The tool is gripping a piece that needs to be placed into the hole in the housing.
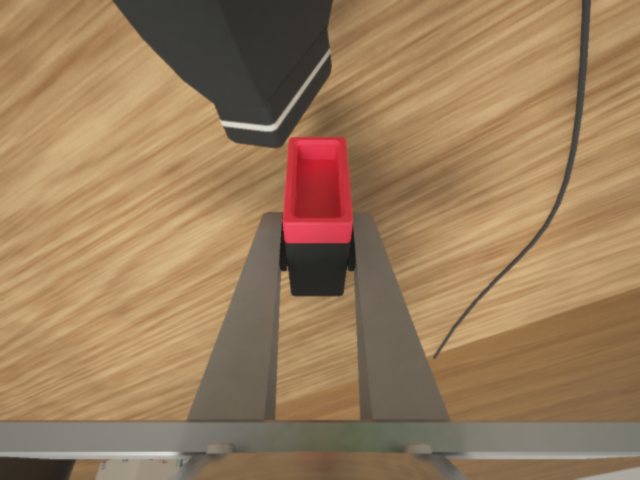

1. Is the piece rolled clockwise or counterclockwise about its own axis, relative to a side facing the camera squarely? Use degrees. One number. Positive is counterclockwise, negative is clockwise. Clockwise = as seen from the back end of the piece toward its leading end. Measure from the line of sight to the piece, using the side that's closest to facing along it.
-33
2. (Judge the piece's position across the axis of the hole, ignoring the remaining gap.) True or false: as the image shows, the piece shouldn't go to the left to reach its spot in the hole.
True
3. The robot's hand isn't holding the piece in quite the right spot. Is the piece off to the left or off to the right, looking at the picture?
It's off to the left.
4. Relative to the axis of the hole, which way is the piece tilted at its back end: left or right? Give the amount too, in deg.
9° left
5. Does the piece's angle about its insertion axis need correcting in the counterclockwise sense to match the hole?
Yes.
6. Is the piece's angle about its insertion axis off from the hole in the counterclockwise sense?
No.
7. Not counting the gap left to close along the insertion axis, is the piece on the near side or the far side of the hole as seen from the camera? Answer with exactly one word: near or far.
near
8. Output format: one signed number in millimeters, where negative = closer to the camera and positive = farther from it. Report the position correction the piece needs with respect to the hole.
5.2
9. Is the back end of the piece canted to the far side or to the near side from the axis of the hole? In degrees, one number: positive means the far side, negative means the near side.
1
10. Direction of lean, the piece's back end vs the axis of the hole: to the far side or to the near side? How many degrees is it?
1° to the far side
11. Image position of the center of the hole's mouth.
(317, 175)
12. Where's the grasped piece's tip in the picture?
(284, 104)
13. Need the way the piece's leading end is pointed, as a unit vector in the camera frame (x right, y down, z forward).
[0.15, 0.61, 0.78]
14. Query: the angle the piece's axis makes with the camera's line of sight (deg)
60
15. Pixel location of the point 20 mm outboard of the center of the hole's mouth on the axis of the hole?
(318, 110)
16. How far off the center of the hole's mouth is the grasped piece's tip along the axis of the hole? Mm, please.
24.7 mm
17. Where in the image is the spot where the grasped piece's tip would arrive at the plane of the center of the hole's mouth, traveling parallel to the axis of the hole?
(291, 189)
